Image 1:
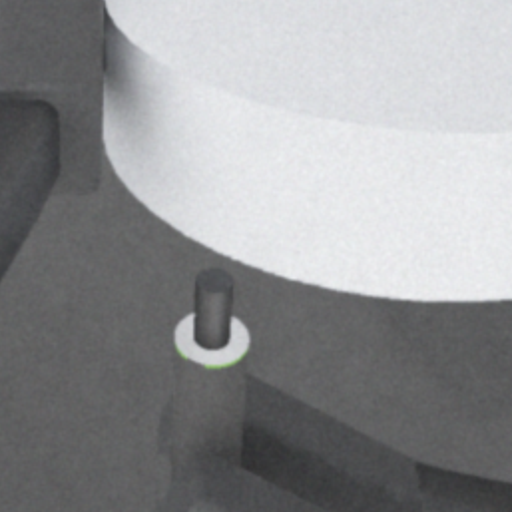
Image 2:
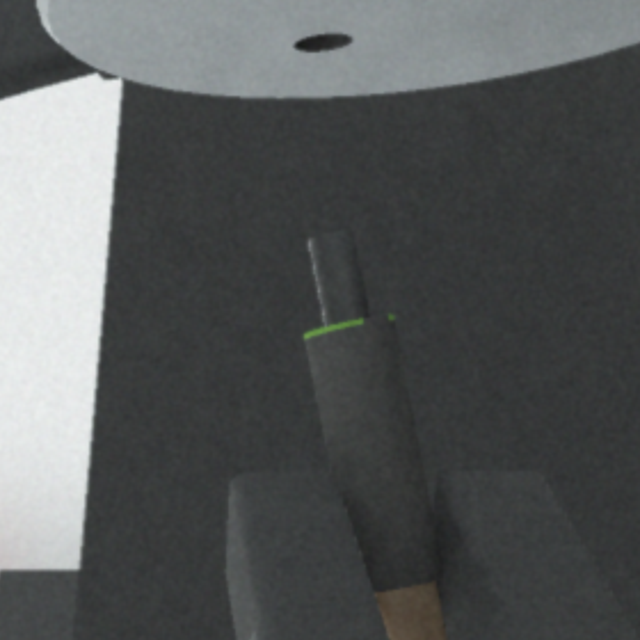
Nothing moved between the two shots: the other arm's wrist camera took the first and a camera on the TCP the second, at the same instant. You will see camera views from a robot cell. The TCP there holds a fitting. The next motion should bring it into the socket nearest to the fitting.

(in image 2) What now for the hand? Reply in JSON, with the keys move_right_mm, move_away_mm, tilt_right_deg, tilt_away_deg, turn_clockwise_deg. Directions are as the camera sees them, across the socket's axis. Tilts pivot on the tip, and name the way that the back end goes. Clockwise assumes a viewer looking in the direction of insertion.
{"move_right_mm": 0.2, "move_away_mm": -5.8, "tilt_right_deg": -8, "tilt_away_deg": -2, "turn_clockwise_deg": 0}
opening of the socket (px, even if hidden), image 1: (277, 157)
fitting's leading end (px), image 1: (214, 280)
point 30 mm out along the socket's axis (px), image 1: (263, 403)
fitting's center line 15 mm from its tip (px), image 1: (209, 383)
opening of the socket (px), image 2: (323, 42)
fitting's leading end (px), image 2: (330, 235)
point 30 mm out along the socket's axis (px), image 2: (342, 397)
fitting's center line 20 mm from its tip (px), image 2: (374, 457)
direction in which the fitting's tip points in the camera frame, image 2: [-0.20, -0.98, -0.02]
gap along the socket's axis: 15.2 mm
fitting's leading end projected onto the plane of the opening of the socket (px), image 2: (321, 62)
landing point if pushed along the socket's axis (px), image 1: (219, 151)
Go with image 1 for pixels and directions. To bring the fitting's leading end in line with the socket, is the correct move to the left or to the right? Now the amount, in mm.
5.8 mm right
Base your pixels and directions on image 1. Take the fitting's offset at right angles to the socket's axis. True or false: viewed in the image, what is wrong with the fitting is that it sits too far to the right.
False
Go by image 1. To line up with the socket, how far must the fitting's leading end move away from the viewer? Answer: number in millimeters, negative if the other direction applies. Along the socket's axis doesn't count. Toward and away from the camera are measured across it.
-0.6
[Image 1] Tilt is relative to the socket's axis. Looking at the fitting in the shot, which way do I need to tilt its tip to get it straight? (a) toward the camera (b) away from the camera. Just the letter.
b
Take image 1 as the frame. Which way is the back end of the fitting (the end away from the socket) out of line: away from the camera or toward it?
Away from the camera
